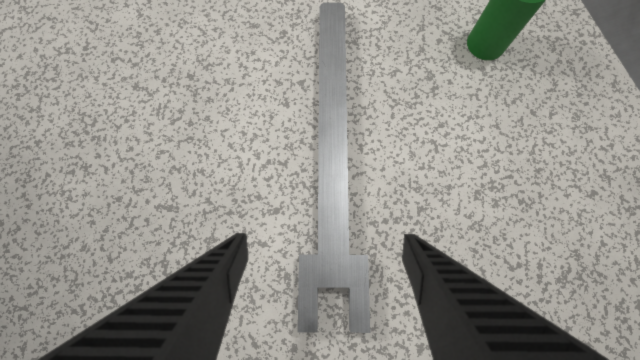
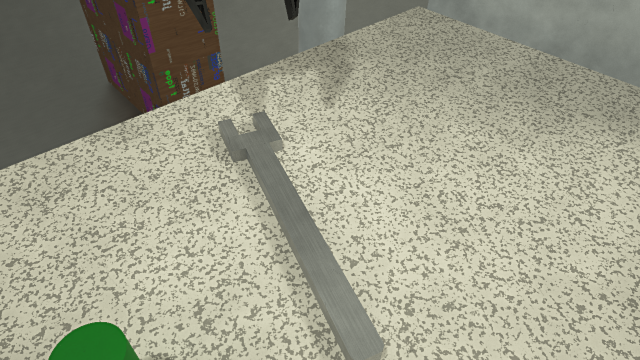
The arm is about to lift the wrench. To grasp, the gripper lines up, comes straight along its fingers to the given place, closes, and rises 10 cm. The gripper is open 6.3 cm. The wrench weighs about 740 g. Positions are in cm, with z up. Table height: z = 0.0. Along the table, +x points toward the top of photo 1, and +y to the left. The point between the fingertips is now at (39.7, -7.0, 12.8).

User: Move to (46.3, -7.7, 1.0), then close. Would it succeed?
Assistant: Yes
